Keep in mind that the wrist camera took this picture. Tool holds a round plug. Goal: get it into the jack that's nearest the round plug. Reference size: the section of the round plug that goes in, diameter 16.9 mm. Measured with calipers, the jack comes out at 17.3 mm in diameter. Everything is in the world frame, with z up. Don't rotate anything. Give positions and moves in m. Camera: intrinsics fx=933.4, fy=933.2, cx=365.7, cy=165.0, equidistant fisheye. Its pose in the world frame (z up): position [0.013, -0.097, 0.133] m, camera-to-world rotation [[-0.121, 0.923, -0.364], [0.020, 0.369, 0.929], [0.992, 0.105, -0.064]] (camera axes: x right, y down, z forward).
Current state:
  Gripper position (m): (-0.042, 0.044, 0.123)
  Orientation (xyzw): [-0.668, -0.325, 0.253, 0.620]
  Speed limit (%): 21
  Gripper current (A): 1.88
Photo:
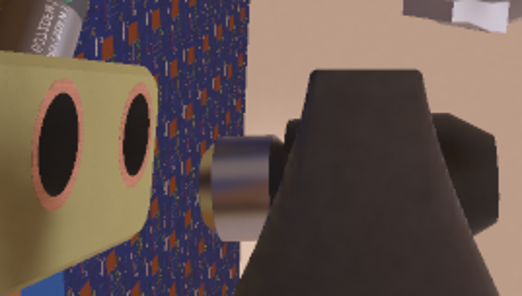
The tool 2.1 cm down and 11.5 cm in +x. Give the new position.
(0.073, 0.044, 0.102)
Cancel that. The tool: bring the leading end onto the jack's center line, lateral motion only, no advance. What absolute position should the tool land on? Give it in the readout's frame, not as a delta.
(-0.045, 0.040, 0.123)
